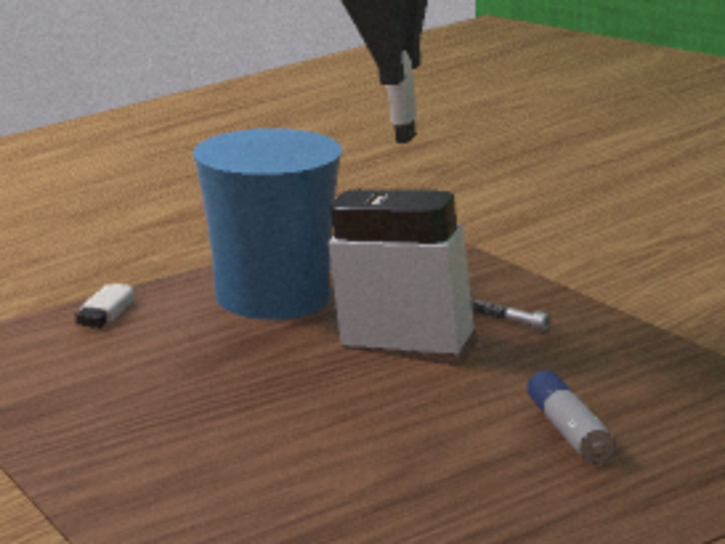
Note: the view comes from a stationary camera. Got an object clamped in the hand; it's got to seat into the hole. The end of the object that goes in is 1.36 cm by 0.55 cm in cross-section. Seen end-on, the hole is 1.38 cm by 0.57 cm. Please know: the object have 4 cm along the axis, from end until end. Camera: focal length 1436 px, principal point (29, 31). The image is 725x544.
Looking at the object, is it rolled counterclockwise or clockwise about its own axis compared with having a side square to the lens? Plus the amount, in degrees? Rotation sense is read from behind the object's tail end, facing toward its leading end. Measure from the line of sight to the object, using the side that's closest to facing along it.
Hard to tell from this view: probably between 50 deg clockwise and 11 deg clockwise. I'd look again from closer, or from another side.
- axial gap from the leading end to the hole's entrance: 25.0 mm
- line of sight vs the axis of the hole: 72 deg
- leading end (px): (406, 138)
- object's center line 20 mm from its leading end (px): (401, 95)
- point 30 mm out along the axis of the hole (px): (369, 134)
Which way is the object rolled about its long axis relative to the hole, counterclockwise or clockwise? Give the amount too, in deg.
Hard to tell from this view: probably between 24 deg clockwise and 16 deg counterclockwise. I'd look again from closer, or from another side.
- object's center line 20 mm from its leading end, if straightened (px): (401, 95)
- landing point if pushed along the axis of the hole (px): (412, 192)
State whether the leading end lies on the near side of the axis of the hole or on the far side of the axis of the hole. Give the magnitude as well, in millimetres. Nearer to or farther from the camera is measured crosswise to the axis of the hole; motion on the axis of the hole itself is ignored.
Unclear from this view: probably between 2.0 mm to the far side and 18.0 mm to the far side. I'd look again from closer, or from another side.
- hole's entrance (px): (376, 199)
